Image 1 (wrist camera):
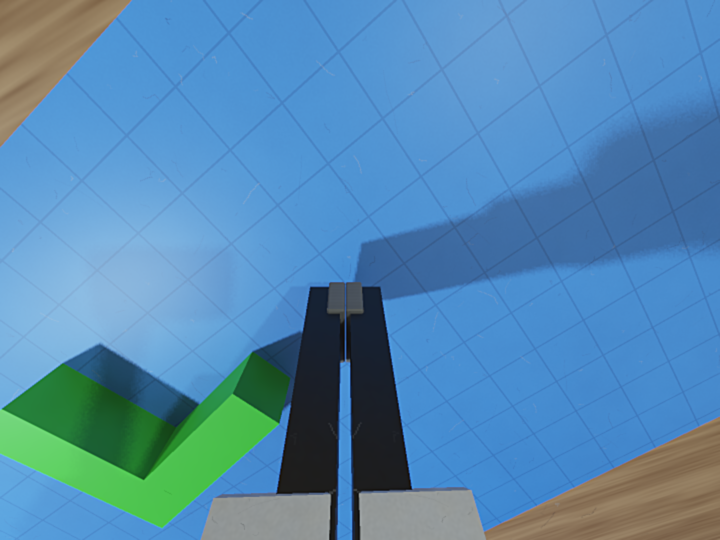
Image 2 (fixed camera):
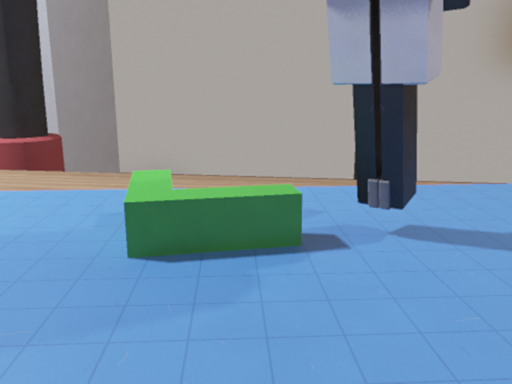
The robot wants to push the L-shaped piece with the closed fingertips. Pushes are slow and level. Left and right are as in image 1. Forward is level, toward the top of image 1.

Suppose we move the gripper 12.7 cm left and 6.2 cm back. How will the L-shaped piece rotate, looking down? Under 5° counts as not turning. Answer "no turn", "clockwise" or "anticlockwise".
anticlockwise
